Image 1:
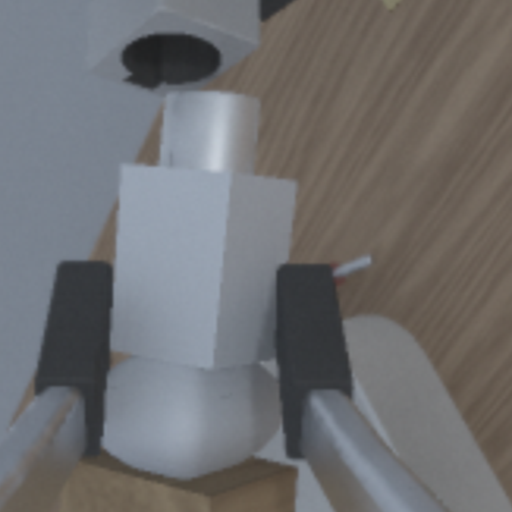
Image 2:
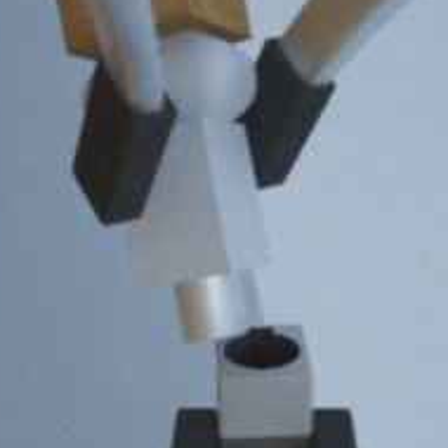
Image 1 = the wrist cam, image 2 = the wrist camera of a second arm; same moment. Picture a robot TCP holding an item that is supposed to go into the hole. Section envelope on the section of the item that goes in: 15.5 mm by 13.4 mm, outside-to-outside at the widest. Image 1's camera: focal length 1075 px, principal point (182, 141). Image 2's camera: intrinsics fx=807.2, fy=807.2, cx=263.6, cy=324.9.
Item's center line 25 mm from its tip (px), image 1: (203, 254)
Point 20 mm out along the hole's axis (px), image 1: (168, 177)
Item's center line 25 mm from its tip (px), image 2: (193, 212)
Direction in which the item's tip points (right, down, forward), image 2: [0.17, 0.98, 0.10]
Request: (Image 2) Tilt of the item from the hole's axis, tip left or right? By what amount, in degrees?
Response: Right, 9.1°
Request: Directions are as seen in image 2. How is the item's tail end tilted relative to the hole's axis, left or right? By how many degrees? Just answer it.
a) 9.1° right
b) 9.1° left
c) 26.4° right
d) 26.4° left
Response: b
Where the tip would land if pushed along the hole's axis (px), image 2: (217, 350)
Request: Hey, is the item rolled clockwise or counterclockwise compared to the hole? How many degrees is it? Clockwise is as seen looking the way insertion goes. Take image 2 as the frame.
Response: Clockwise, 25.1°
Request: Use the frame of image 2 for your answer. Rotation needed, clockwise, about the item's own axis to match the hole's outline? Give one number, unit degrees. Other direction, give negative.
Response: -25.1
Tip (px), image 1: (218, 95)
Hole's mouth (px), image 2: (262, 350)
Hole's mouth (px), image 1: (171, 59)
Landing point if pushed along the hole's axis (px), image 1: (218, 77)
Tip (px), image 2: (216, 336)
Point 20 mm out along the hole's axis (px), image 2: (261, 258)
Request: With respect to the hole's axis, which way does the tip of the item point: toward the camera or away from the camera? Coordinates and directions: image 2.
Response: Toward
